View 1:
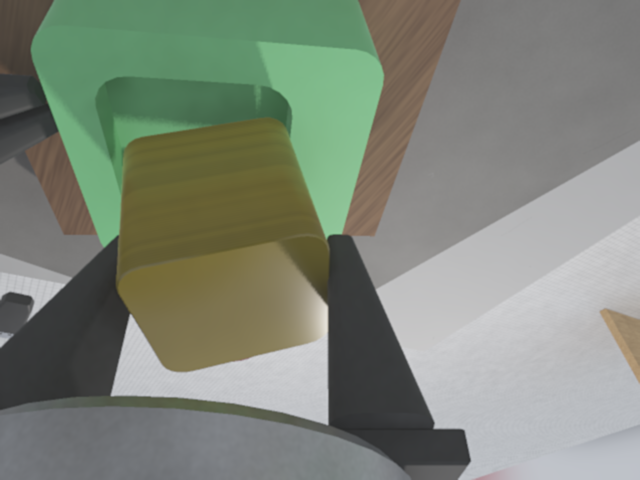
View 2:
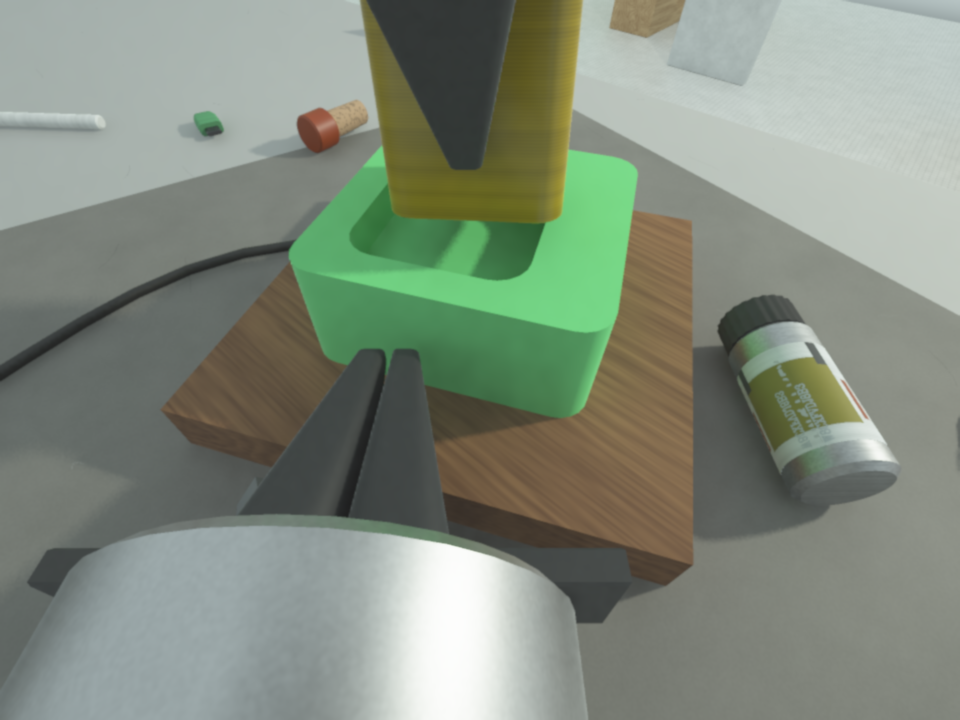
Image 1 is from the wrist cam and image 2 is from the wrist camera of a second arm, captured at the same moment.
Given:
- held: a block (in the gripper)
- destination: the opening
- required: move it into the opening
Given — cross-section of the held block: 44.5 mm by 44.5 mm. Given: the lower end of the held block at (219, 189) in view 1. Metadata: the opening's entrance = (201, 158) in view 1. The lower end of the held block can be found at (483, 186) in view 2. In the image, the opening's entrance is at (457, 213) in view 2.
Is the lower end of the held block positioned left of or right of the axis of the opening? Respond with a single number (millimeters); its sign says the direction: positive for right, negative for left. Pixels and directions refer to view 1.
5.6
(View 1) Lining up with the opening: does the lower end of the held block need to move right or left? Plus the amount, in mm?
left, 5.6 mm
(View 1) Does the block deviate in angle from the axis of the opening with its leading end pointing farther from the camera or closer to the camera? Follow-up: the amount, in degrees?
farther, 6°
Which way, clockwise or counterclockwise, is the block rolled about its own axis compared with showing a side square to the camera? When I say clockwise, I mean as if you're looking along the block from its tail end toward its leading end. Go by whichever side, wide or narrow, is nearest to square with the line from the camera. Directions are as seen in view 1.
counterclockwise
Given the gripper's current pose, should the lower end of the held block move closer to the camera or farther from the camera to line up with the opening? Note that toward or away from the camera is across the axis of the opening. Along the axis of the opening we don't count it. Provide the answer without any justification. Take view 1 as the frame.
closer
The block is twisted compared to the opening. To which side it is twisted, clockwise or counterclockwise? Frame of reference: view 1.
Counterclockwise
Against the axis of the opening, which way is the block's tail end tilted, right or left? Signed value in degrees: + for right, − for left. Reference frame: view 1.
7
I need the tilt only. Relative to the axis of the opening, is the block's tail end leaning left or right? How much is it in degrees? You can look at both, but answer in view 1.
right, 7°
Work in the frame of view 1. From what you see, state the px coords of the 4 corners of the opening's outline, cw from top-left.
(86, 73), (295, 87), (281, 217), (126, 215)
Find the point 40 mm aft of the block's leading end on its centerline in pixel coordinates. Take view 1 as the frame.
(236, 294)
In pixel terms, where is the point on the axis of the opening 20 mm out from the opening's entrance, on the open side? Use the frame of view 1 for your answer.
(197, 207)
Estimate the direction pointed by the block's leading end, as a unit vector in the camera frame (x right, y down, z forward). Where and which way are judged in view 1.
[-0.25, -0.72, 0.65]
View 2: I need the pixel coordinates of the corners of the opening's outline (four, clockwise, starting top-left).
(408, 157), (559, 183), (523, 287), (336, 247)
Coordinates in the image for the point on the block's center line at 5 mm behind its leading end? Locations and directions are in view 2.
(483, 169)
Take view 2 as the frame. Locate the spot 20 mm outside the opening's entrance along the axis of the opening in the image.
(456, 145)
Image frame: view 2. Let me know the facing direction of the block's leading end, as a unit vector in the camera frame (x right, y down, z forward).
[0.02, 0.74, 0.67]
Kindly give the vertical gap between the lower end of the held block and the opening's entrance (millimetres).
6.7 mm
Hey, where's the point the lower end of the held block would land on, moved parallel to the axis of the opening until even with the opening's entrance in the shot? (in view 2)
(482, 207)
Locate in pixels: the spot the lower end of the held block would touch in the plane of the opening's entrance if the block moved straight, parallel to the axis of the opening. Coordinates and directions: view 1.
(219, 174)
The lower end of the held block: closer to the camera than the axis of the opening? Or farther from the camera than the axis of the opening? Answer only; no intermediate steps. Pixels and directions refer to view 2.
farther
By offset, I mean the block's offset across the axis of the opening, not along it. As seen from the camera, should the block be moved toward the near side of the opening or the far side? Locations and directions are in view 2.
near
